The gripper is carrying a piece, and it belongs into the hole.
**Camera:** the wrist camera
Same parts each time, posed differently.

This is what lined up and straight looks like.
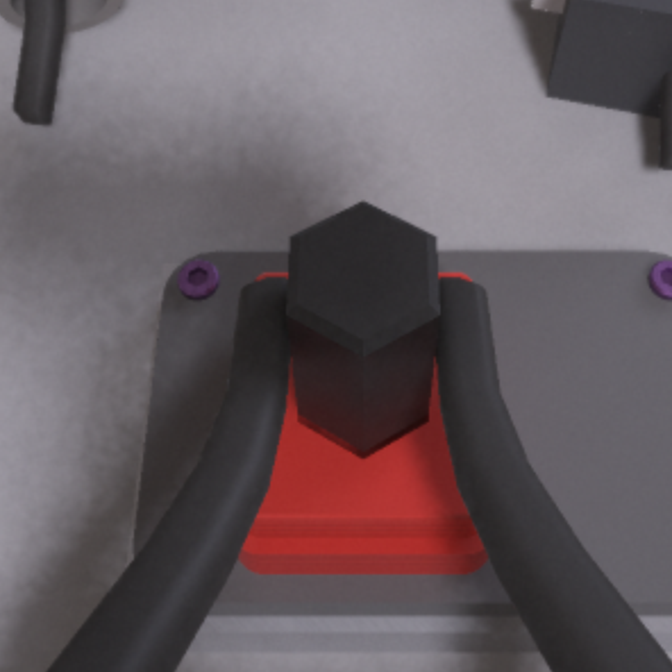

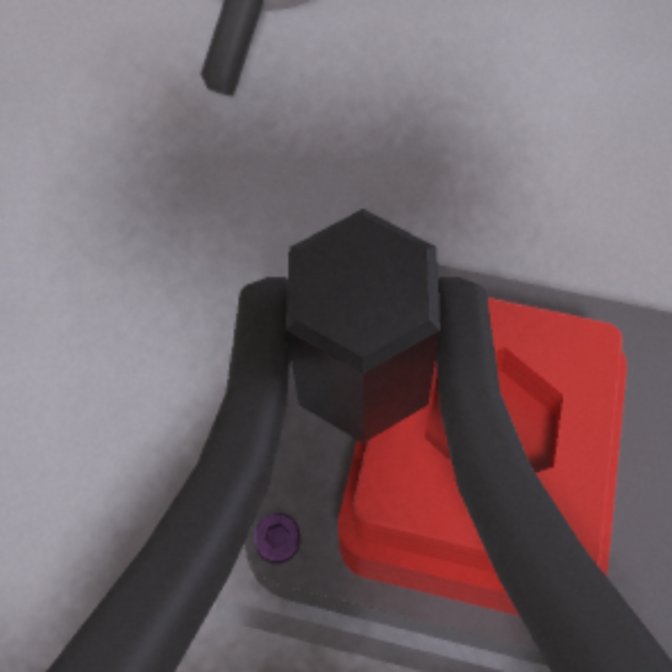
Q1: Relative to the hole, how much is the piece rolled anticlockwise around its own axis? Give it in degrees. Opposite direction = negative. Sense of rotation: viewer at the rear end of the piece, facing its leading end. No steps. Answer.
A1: 13
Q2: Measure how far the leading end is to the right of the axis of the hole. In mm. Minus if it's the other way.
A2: -17.6
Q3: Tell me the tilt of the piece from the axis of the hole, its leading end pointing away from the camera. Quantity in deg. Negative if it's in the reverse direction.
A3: 6
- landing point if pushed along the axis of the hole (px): [363, 379]

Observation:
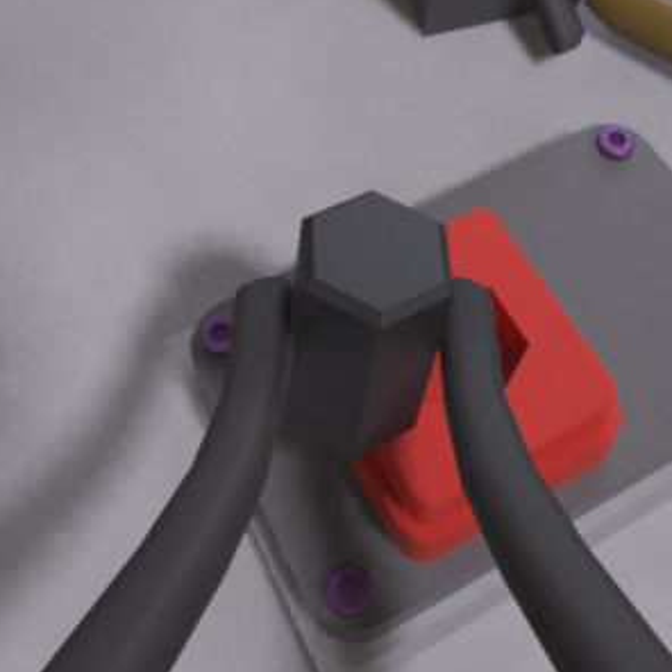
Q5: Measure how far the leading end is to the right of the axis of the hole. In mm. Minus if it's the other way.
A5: -14.0
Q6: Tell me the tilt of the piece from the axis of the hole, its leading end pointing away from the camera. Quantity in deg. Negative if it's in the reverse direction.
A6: -10
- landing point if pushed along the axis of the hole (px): [347, 404]

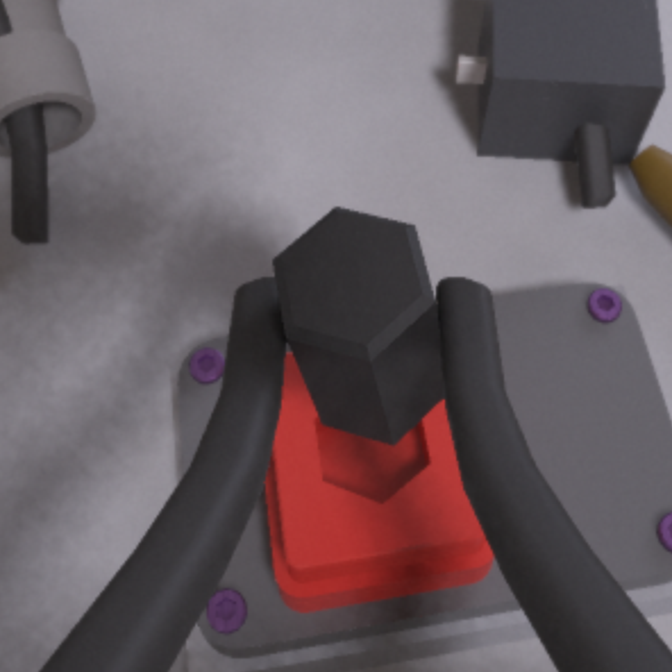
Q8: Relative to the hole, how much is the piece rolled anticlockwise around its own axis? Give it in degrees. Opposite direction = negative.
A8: 3
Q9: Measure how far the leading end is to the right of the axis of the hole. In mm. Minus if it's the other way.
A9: 0.8
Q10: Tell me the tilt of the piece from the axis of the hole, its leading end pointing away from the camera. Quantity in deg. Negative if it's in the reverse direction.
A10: 2
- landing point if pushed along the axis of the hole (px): [376, 467]
